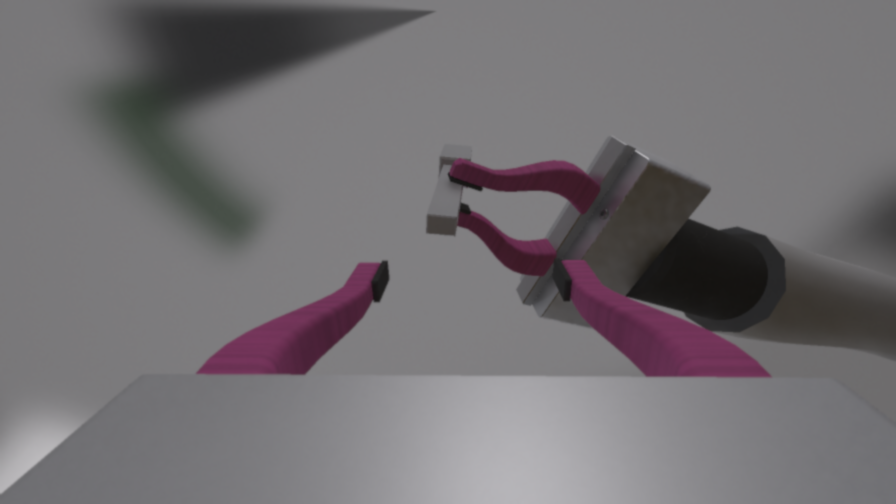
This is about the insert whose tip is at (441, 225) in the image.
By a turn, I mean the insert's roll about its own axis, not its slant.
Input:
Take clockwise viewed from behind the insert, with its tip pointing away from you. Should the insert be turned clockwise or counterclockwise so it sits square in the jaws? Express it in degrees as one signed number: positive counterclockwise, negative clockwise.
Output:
19
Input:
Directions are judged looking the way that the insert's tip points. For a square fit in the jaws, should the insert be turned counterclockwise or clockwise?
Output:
Counterclockwise
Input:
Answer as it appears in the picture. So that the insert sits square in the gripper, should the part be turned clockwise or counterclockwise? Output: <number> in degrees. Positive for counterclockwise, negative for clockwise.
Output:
-19
